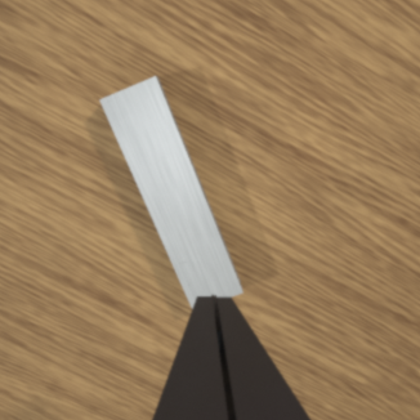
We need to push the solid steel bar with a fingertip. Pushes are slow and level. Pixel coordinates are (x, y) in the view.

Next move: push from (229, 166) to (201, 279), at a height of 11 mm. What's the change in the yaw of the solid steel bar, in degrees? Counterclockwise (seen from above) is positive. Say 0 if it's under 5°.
-18
